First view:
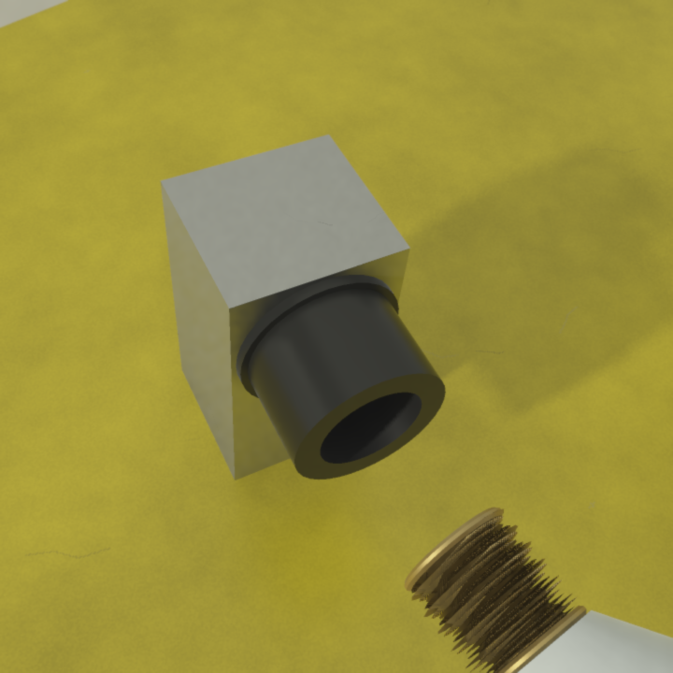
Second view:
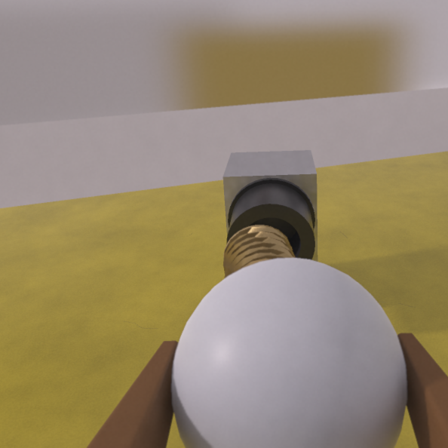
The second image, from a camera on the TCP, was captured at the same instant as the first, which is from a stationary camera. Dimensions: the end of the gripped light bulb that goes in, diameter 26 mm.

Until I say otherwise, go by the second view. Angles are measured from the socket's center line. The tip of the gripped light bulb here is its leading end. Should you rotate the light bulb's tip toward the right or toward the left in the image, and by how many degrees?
Toward the right, 10°
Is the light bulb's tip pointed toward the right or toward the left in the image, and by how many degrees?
Toward the left, 10°
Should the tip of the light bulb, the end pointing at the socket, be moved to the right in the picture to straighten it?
Yes
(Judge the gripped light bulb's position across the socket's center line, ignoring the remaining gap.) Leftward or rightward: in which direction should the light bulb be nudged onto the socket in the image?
Rightward
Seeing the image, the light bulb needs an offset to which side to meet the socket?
The right
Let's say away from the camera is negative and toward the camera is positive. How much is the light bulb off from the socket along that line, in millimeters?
+15.3 mm
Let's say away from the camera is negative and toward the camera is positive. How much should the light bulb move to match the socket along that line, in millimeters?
-15.3 mm
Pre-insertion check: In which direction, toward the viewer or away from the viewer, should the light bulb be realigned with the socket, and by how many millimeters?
Away from the viewer, 15.3 mm
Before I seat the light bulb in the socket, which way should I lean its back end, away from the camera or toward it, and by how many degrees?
Toward the camera, by 2 degrees.
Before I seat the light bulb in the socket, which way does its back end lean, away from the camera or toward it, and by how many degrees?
Away from the camera, by 2 degrees.
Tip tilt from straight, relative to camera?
2° toward the camera.
